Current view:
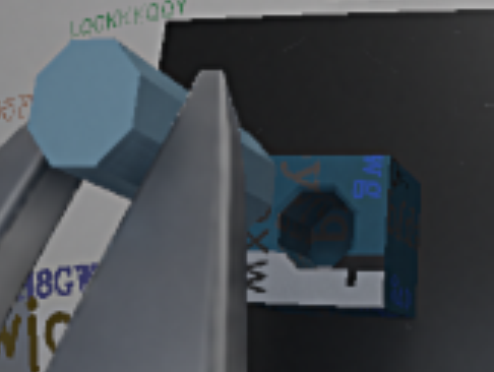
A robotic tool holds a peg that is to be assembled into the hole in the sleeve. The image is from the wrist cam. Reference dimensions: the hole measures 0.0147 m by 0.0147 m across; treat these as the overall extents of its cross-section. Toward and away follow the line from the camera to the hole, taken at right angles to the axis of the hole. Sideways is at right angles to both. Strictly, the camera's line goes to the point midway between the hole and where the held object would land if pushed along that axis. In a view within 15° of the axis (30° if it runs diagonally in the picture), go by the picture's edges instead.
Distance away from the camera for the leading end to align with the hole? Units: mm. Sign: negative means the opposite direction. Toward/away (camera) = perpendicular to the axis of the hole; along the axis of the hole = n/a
0
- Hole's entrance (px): (313, 228)
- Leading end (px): (230, 184)
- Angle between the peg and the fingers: 55.1°
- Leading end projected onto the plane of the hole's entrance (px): (313, 229)
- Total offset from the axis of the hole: 0 mm
